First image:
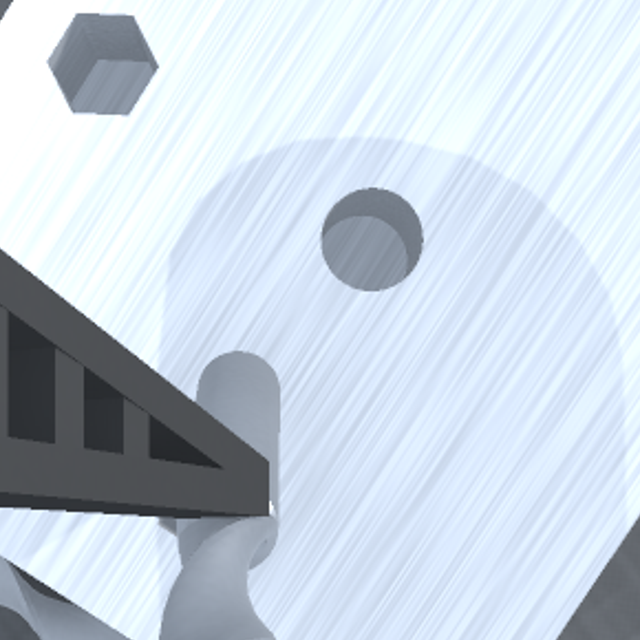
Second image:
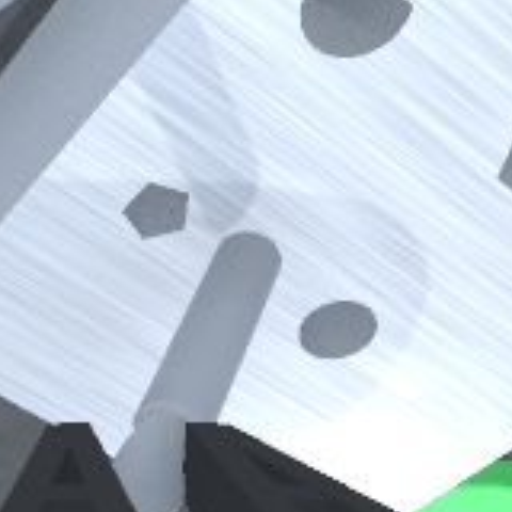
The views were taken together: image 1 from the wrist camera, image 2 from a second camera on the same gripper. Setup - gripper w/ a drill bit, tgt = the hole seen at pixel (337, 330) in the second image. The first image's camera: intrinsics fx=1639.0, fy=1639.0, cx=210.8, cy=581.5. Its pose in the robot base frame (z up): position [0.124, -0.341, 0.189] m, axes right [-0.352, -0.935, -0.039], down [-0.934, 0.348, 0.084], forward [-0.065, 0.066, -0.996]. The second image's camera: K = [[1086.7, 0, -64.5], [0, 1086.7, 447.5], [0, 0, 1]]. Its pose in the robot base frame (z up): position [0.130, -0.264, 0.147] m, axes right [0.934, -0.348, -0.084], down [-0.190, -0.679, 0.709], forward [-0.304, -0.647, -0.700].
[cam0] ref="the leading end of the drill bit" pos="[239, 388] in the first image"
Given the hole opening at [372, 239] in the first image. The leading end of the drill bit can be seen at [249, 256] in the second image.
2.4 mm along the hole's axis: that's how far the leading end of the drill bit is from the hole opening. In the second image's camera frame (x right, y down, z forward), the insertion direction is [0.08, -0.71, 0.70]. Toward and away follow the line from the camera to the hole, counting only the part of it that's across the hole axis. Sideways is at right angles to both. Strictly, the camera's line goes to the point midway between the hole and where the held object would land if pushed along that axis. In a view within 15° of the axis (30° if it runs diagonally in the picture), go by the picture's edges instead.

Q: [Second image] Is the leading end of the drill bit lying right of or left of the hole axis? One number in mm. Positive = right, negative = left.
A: -7.3
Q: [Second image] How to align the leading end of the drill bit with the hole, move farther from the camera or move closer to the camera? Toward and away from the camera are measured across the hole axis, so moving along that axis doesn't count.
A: Farther
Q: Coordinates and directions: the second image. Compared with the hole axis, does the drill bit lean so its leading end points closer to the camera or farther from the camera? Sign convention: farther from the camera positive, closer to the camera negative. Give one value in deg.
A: +9
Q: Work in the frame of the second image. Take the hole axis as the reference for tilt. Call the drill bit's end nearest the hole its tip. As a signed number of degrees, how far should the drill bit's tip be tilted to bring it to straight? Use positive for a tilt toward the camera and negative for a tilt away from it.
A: +9°
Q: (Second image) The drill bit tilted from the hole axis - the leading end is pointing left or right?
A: Right
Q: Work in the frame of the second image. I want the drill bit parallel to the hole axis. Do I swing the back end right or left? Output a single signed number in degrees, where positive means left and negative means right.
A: -19
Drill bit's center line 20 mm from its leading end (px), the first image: [232, 472]
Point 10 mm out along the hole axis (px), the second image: [353, 386]
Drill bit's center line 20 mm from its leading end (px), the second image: [201, 362]
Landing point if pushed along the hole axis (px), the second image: [247, 244]
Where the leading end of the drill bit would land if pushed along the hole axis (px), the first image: [239, 389]
